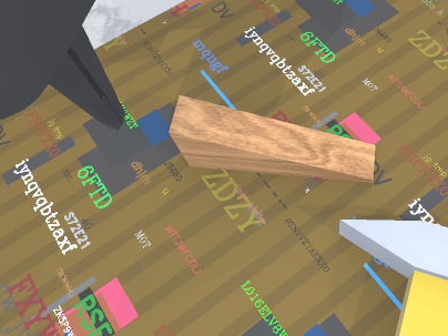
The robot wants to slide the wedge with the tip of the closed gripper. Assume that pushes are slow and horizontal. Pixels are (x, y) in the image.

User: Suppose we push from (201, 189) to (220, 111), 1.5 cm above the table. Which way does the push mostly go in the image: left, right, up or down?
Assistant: up

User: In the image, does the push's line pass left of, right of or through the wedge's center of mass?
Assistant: Left of it

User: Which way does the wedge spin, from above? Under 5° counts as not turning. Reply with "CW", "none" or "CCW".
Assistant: CW
